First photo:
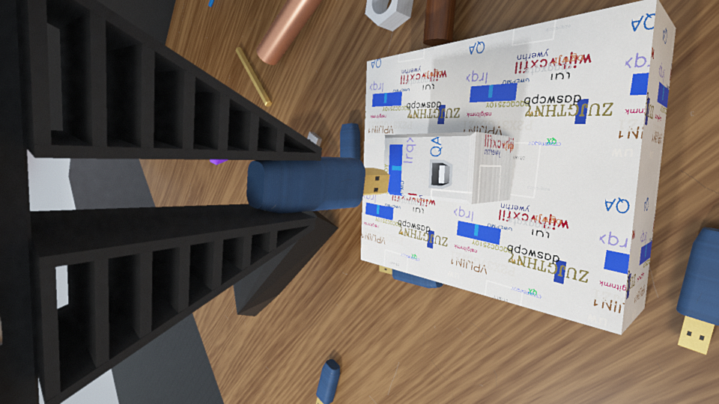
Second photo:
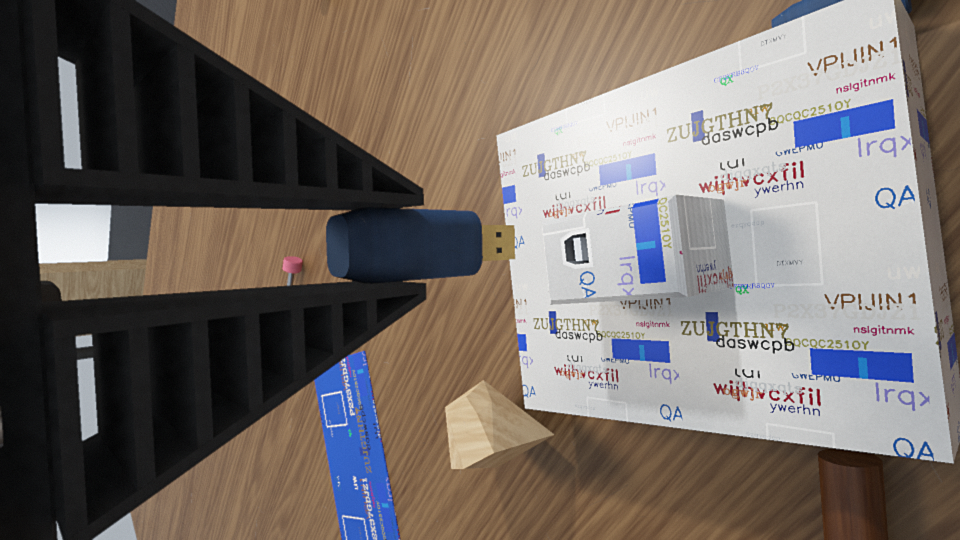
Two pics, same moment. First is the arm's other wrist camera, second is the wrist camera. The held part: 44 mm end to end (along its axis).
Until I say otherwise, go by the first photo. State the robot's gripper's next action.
Roll the held part 7° counterclockwise, as seen from its rear end. Shift the held part 2.2 mm up in the image and 1.6 mm toward the camera. Then slide it straight in.
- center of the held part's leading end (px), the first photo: (380, 181)
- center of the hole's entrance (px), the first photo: (440, 174)
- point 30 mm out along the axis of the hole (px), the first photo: (385, 174)
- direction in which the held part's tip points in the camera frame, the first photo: [0.72, -0.05, 0.69]
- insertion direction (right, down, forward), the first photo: [0.72, -0.05, 0.69]
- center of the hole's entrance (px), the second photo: (576, 249)
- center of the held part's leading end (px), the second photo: (504, 242)
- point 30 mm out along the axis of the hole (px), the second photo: (503, 252)
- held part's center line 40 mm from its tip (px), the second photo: (357, 245)
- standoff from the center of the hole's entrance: 30.7 mm
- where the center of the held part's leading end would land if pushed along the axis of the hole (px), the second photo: (579, 240)
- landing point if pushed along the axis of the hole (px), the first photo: (436, 180)
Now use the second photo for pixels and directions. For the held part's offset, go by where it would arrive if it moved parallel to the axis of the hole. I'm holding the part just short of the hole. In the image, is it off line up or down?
up
